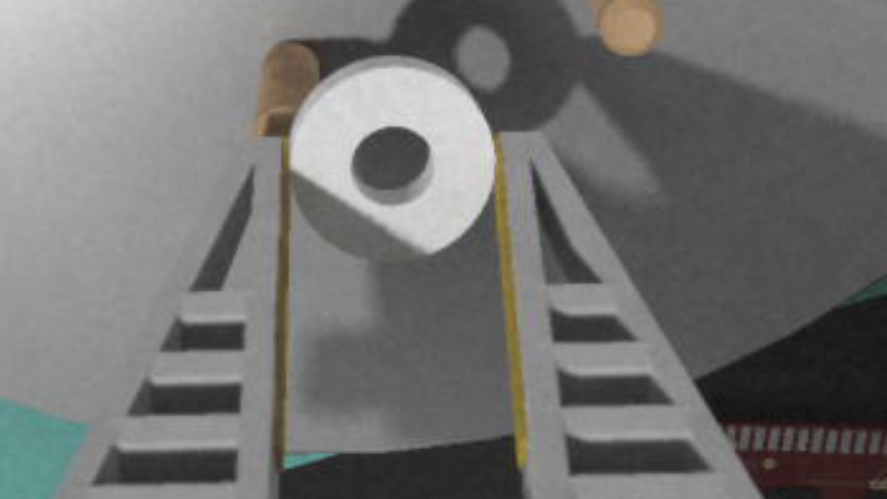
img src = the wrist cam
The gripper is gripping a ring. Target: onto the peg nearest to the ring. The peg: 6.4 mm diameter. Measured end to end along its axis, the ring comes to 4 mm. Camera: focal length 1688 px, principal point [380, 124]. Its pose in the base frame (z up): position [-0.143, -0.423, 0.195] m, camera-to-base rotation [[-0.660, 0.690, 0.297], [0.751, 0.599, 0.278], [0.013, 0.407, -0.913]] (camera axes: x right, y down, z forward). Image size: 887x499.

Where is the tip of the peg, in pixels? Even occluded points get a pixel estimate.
[284, 140]
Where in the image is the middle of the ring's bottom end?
[388, 151]
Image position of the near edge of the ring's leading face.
[391, 55]
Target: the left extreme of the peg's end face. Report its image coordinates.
[262, 139]
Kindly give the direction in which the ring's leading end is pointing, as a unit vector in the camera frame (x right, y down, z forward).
[-0.09, -0.31, 0.95]
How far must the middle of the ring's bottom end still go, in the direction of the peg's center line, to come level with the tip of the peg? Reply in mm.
3.5 mm
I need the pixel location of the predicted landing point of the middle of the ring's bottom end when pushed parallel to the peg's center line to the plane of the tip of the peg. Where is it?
[388, 137]
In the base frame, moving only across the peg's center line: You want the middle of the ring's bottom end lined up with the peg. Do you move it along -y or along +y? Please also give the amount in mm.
-y, 7.6 mm
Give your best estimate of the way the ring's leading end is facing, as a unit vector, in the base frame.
[0.13, 0.01, -0.99]
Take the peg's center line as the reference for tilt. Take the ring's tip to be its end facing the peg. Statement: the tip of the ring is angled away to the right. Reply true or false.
false
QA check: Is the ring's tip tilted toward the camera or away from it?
The tip is tilted 6° away from the camera.
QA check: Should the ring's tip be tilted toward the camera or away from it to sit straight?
The tip should be tilted 6° toward the camera.
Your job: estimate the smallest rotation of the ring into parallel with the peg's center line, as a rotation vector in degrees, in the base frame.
[-1, 7, 0]
